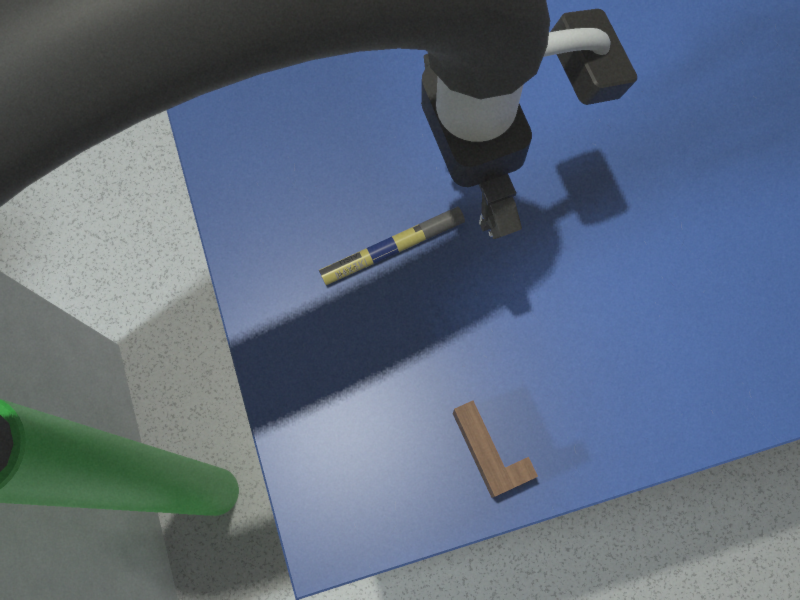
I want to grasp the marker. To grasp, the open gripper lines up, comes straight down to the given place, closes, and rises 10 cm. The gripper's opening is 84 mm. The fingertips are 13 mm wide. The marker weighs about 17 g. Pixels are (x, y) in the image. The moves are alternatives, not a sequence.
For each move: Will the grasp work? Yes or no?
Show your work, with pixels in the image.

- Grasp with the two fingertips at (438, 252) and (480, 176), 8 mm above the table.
Way in: clear.
The fingers overlap it by 8 mm from their tips.
They meet a corner or a slope.
That's too steep for friction to hold.
Answer: No

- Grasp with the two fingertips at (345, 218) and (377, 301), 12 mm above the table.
Way in: clear.
The fingers overlap it by 4 mm from their tips.
They meet a corner or a slope.
That's too steep for friction to hold.
Answer: No

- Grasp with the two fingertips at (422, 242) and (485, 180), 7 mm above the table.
Way in: a finger hits the marker at (417, 236).
Answer: No
